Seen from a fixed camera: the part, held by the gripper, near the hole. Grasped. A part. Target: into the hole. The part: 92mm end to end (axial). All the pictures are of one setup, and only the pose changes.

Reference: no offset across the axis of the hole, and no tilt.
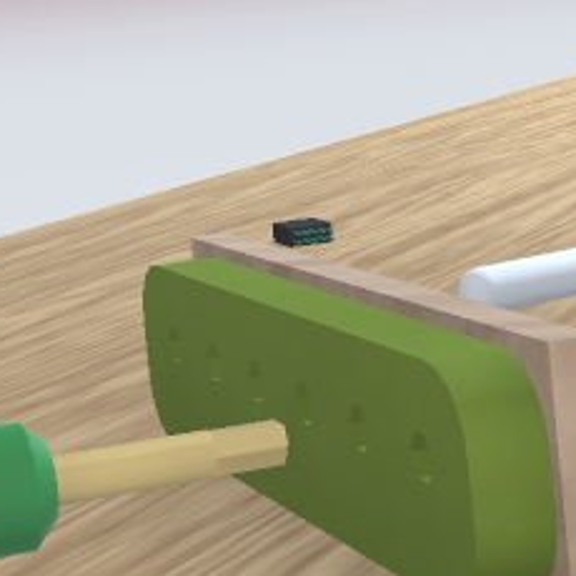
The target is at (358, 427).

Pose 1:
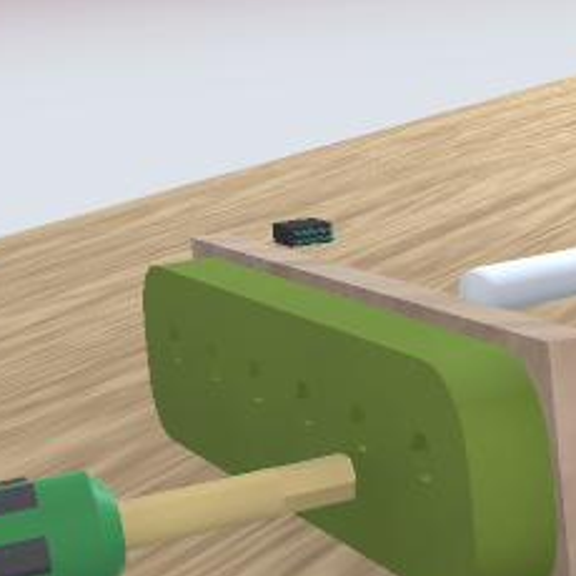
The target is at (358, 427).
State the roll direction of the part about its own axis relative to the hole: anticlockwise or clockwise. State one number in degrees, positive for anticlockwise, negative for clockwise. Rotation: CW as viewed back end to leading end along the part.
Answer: -2

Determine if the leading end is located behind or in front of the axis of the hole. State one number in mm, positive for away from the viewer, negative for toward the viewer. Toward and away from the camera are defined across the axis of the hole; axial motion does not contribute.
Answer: -1.9

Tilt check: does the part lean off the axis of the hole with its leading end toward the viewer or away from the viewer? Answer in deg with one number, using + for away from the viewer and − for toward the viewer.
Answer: -5

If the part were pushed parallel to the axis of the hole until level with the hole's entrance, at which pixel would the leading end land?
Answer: (371, 471)

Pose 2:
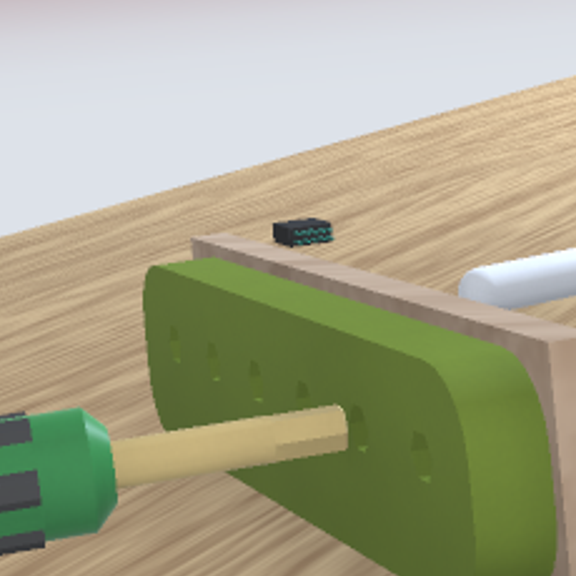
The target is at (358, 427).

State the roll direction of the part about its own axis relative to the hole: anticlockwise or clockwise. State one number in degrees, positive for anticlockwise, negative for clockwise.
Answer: -4

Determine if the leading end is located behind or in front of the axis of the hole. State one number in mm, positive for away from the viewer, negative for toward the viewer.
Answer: +1.5

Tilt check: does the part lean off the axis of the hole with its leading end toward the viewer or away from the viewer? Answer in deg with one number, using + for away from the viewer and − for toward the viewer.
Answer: -9

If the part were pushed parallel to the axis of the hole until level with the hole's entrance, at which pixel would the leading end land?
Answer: (354, 424)

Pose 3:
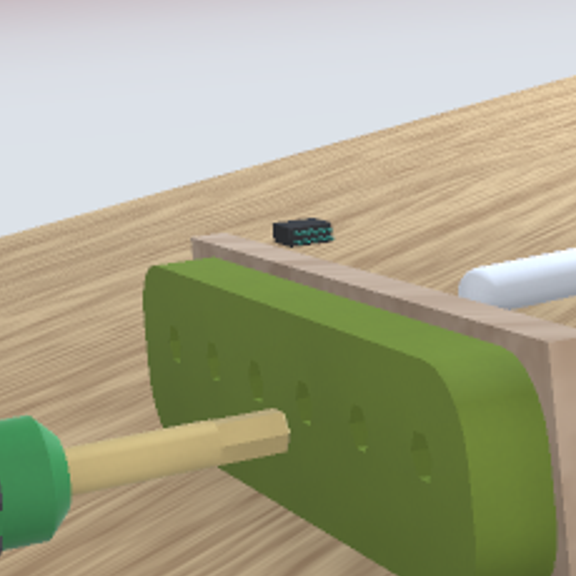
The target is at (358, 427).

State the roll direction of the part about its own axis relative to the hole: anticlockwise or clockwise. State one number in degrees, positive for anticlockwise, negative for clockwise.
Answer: 0

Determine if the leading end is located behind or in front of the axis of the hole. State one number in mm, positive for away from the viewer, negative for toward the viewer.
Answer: +7.6

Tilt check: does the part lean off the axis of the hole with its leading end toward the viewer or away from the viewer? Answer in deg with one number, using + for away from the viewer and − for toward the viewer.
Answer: +3

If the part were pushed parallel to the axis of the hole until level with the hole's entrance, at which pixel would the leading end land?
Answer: (338, 419)

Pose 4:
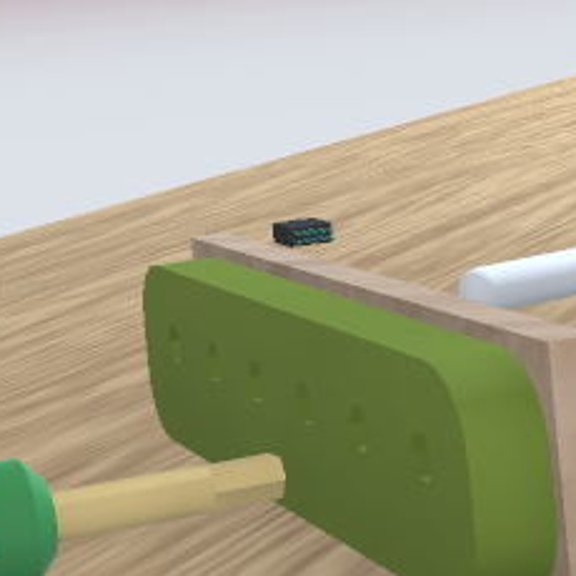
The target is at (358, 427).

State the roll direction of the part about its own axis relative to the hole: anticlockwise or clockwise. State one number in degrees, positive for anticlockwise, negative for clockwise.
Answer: 0

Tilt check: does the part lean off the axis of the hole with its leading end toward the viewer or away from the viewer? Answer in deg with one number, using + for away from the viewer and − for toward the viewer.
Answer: +2

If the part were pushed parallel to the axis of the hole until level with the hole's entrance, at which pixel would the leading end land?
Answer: (362, 459)

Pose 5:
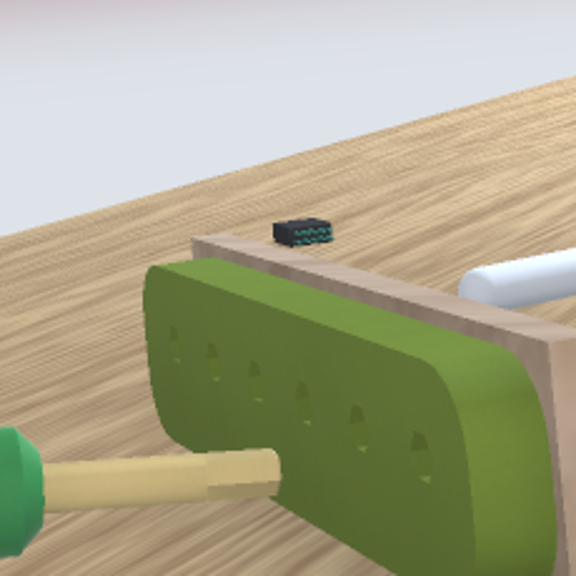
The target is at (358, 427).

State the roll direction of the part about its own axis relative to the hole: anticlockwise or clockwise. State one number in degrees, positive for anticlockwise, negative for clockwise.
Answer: -9

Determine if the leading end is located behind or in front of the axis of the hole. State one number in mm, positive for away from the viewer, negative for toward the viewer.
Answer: +1.2

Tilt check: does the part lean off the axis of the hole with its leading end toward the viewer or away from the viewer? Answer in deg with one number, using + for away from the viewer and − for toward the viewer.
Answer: -3

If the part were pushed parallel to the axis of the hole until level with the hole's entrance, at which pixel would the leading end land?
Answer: (360, 456)

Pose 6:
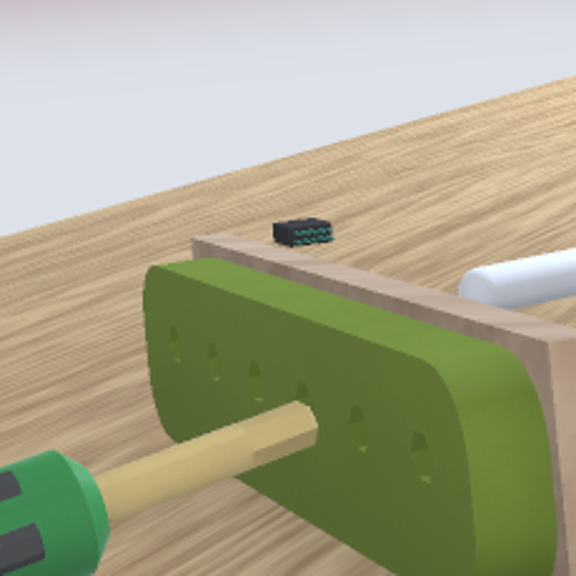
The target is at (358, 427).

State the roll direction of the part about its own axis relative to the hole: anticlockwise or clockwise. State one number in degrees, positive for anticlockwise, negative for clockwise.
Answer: -5

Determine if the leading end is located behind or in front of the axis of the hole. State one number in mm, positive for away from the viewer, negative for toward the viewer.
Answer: -1.0

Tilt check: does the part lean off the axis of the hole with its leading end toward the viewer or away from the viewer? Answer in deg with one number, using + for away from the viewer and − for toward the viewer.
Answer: +5

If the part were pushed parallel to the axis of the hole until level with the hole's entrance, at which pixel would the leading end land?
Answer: (358, 412)

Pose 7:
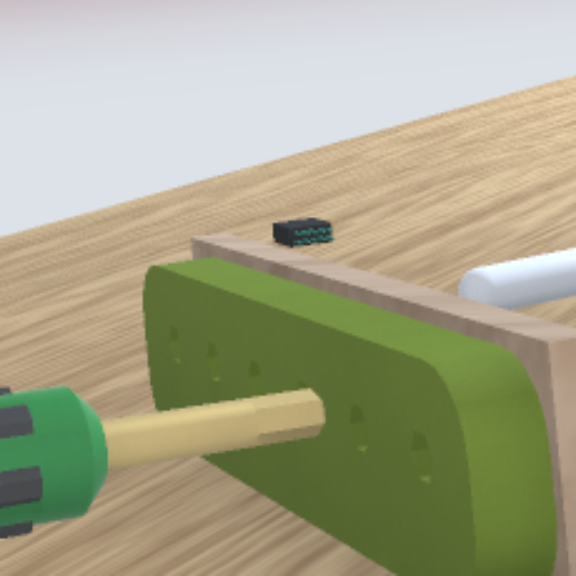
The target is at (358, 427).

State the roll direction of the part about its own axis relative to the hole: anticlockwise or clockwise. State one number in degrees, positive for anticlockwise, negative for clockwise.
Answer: -20

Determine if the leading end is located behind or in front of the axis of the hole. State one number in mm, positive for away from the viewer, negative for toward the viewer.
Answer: -1.7

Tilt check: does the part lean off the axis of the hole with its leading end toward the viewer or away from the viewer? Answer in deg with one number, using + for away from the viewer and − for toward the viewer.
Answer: +7

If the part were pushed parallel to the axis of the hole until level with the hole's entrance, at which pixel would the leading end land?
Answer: (359, 404)
